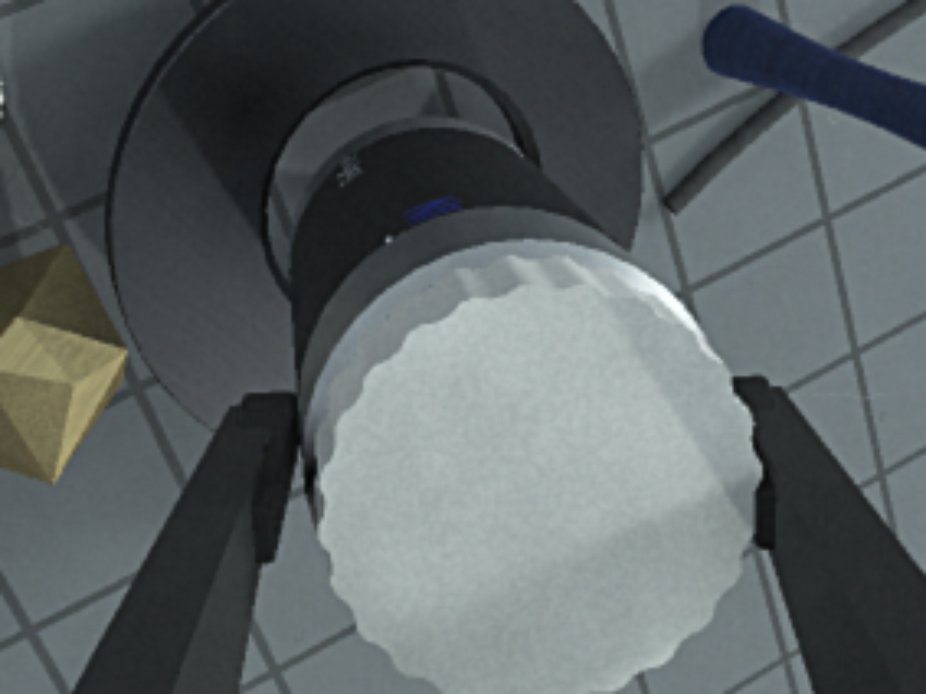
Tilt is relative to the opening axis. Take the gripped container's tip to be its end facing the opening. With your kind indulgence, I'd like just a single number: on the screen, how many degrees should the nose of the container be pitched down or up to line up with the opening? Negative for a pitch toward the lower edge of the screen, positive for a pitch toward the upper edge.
+8°
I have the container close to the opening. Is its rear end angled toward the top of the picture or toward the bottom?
Top
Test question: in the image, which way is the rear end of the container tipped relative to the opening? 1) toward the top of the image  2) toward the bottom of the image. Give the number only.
1
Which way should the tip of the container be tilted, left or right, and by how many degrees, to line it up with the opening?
Left, 13 degrees
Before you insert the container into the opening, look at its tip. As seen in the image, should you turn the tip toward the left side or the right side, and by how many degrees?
The left side, 13 degrees
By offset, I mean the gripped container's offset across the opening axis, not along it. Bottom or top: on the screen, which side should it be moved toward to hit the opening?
top
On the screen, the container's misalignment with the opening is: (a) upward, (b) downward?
(b) downward
